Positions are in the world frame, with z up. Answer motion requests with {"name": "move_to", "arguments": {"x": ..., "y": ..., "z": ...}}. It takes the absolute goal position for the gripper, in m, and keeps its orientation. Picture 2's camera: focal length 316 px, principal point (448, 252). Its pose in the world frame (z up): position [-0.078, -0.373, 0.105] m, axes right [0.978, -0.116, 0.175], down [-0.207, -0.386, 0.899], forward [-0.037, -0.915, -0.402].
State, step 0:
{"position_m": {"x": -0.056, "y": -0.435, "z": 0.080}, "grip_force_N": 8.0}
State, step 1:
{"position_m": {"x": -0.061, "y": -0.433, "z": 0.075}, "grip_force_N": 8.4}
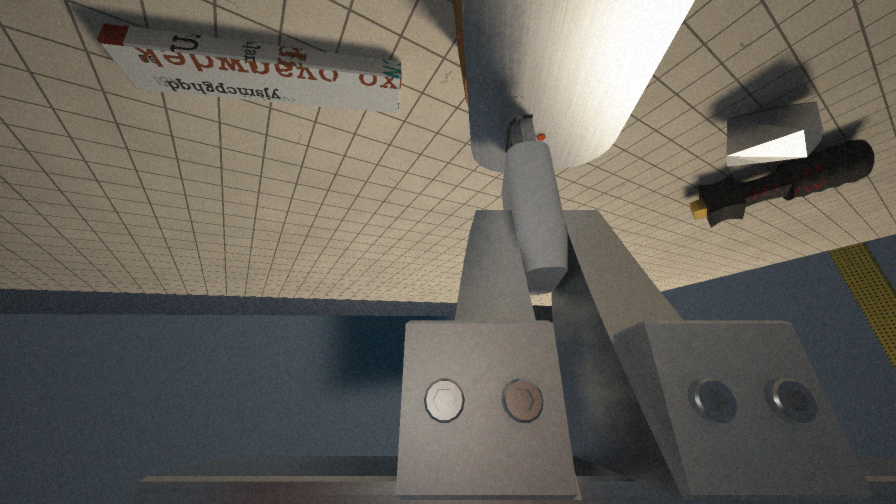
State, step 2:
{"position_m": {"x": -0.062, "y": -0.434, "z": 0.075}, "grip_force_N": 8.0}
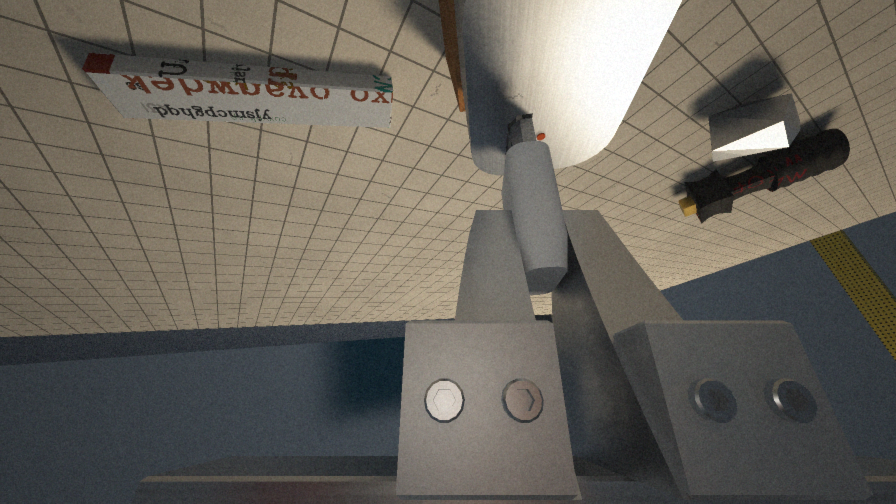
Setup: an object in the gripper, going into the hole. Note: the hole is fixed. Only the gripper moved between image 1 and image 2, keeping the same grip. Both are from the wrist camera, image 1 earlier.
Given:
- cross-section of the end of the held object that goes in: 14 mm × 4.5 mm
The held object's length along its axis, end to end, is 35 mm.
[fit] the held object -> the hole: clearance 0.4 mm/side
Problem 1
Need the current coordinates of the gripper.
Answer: {"x": -0.062, "y": -0.434, "z": 0.075}

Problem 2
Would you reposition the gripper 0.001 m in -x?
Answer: {"name": "move_to", "arguments": {"x": -0.063, "y": -0.434, "z": 0.075}}

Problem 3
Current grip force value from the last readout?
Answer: 8.0 N

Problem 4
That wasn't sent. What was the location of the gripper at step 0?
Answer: {"x": -0.056, "y": -0.435, "z": 0.080}
